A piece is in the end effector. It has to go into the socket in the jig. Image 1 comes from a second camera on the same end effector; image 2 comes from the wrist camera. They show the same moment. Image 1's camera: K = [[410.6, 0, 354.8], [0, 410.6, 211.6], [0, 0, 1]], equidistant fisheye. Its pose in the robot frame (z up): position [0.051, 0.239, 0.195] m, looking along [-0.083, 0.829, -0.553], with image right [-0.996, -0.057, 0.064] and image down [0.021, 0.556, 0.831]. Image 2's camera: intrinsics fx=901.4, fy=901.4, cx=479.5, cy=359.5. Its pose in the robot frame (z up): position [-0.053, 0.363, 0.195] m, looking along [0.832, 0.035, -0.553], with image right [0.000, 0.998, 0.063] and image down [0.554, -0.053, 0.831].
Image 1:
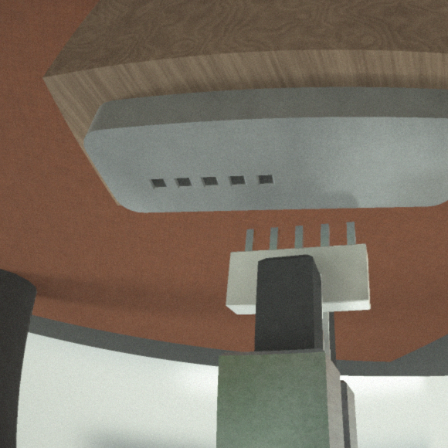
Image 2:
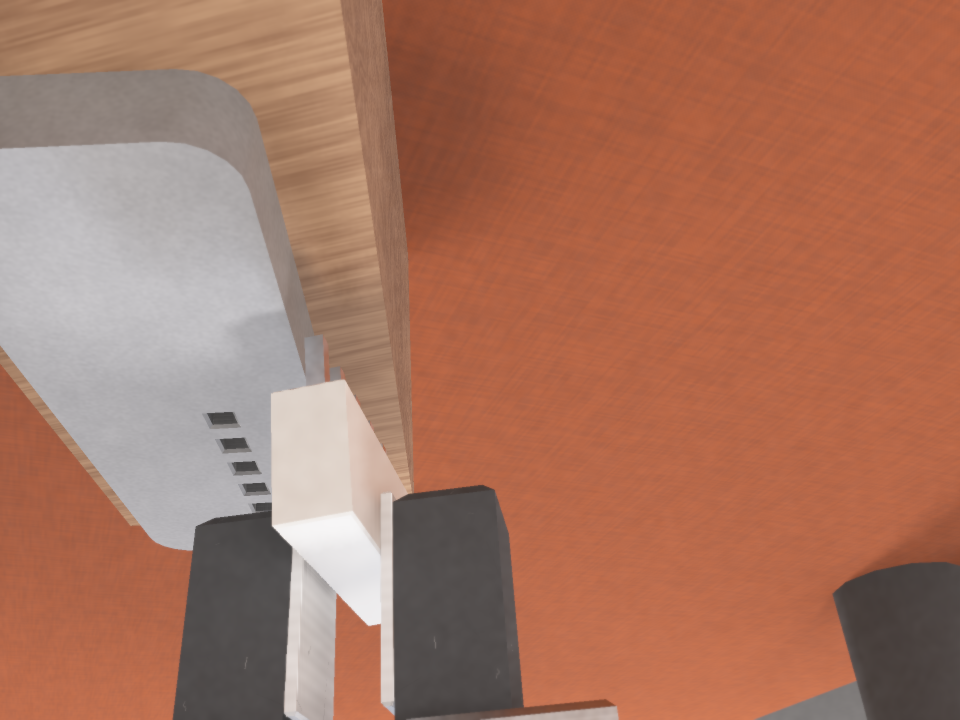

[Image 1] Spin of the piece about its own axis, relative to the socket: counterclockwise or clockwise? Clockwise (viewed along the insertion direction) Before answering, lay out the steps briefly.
Across its leading end, its midline runs from (248,231) to (354,223)
Matched to the socket, that would run from (246,227) to (354,227)
So it's rolled about 9° counterclockwise
Answer: Counterclockwise

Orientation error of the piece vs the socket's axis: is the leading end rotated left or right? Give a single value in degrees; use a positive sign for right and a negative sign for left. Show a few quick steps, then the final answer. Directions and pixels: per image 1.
Leading end at (300,227)
10 mm back along its center line: (299,256)
If it were straight, that would be at (299,255)
The difference has a component of 0.4 px left
At about 3.29 px/mm, that's 0.4 / 3.29 = 0.1 mm
Its tail end leans asin(0.1 / 10) = 1° that way, so its leading end points right
Answer: 1

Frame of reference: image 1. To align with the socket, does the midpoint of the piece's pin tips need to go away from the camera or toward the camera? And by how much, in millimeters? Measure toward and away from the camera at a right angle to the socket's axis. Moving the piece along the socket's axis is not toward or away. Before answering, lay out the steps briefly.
Image 1: leading end at (300,227), socket at (210,182)
Image 2: leading end at (349,400), socket at (244,468)
Let g be the gap along the axis, d the offset away from image 1's camera, and s the offset to the right in image 1
s ≈ 27.9 mm
In image 1 it looks 8.9 mm out along the axis: 0.8 g + 0.59 d - 0.09 s = 8.9
In image 2 it looks 13.7 mm across the axis (right is positive): 1.0 d - 0.06 s = 13.7
Solving: g = 2.9 mm, d = 15.4 mm
Answer: Toward, 15.4 mm

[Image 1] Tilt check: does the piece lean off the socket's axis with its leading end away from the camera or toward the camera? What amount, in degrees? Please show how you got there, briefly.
Leading end at (300,227)
10 mm back along its center line: (299,256)
If it were straight, that would be at (299,255)
The difference has a component of 1.1 px away from the camera
At about 1.58 px/mm, that's 1.1 / 1.58 = 0.7 mm
Its tail end leans asin(0.7 / 10) = 4° that way, so its leading end points toward the camera
Answer: Toward, 4°

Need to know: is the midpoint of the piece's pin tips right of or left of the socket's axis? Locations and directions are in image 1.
Right

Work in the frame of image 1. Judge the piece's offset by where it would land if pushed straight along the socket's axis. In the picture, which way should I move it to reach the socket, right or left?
left
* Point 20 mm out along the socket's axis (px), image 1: (200,244)
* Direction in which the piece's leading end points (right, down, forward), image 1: [-0.03, -0.87, 0.50]
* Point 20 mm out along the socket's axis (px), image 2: (234,584)
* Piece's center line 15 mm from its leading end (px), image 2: (355,496)
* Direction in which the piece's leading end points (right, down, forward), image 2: [-0.13, -0.84, 0.53]
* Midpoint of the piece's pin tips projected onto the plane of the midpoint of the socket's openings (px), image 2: (350,383)
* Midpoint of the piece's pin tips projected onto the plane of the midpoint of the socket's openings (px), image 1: (300,219)

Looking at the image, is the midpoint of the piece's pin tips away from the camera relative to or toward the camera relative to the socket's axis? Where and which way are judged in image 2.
Toward

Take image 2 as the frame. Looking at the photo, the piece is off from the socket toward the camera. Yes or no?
Yes
